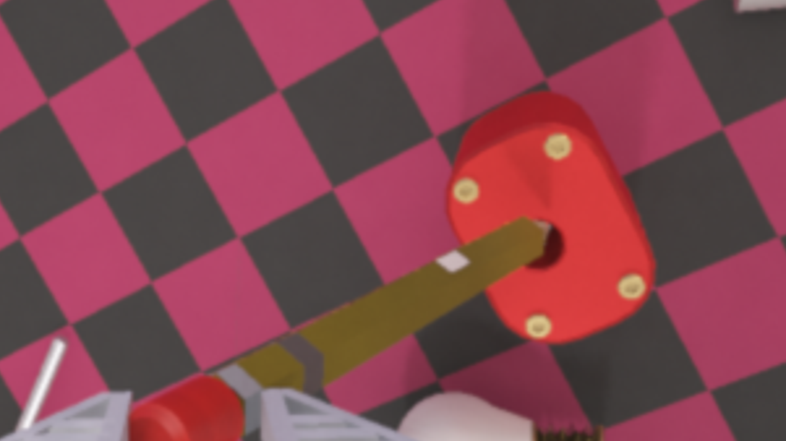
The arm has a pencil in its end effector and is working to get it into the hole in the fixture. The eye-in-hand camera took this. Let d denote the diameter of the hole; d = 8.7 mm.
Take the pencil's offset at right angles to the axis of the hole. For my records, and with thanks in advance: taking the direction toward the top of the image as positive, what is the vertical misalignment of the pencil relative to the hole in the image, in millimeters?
+4 mm
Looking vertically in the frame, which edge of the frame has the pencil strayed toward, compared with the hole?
The top edge
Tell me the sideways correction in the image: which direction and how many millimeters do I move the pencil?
Left, 1 mm
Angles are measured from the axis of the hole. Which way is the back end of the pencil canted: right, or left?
It's canted left.
